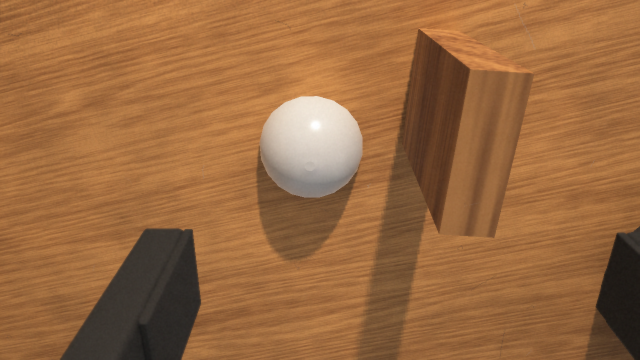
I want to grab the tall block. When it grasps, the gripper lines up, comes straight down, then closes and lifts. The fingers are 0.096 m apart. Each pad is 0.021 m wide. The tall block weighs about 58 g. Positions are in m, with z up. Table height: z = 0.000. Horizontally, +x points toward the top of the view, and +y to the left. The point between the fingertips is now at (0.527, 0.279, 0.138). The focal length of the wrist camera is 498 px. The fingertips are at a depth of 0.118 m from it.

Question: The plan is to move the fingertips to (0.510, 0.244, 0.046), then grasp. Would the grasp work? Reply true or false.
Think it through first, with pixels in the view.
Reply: Open fingertips: (337, 176) and (567, 178)
Their height above the table: 0.046 m
Way in: clear.
The fingers overlap it by 0.043 m from their tips.
Width at the pads: 0.018 m
Once gripped, the pads press on it head-on.
Weight: about 58 g
Center of mass: (450, 117), 0.024 m horizontally from the middle of where it's gripped
The pads can hold that.
Answer: true

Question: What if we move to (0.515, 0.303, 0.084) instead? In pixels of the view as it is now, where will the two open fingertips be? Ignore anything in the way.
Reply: (168, 207) and (446, 209)

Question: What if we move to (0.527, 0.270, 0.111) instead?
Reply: (253, 212) and (589, 214)

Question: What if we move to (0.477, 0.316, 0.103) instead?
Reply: (130, 331) and (410, 333)
